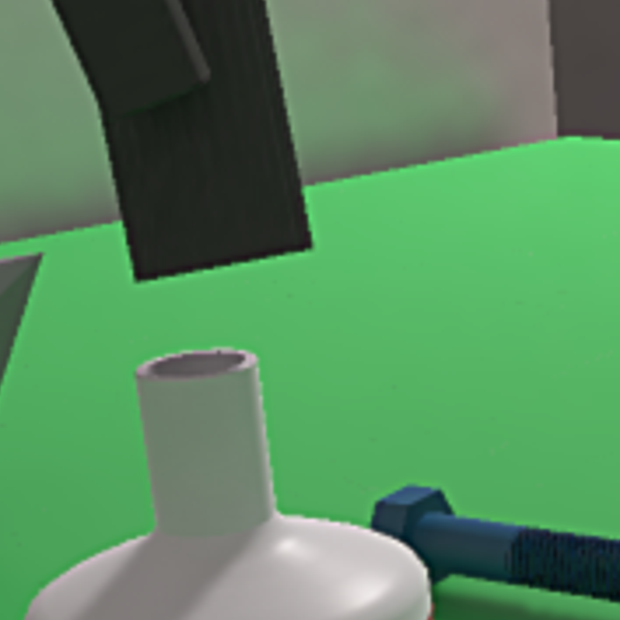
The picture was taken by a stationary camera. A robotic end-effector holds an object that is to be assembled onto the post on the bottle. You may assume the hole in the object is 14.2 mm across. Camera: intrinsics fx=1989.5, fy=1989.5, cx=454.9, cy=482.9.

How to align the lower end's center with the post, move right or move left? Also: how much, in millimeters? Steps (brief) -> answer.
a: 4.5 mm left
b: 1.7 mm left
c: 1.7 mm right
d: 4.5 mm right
Lower end at (225, 266), post at (195, 363)
Gap along the axis ≈ 10.4 mm
Pushed straight on, it lands at (236, 359)
Its miss has a component of 41.5 px right
Scale that way ≈ 9.16 px/mm
Offset = 41.5 / 9.16 = 4.5 mm
So: a

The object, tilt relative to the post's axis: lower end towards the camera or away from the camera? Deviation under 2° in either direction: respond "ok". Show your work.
If it were straight, the object would be seen about 80° from end-on
It's seen about 90° from end-on
Its back end leans 90 - 80 = 10° away from the camera, so its lower end points towards the camera
So: Towards

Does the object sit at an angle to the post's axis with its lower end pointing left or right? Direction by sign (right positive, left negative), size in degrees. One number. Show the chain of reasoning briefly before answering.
Lower end at (225, 266)
10 mm back along its center line: (206, 174)
If it were straight, that would be at (213, 174)
The difference has a component of 6.9 px left
At about 9.38 px/mm, that's 6.9 / 9.38 = 0.7 mm
Its back end leans asin(0.7 / 10) = 4° that way, so its lower end points right
So: 4

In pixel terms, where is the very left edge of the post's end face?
(134, 371)

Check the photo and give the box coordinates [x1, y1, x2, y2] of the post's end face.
[134, 348, 256, 379]

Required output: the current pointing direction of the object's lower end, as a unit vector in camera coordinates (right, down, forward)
[0.19, 0.97, 0.13]

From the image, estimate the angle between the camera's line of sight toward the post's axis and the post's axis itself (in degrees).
77°

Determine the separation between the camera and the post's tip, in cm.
22.1 cm

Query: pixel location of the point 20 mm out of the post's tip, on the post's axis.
(171, 182)

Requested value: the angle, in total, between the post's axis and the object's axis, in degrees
11°
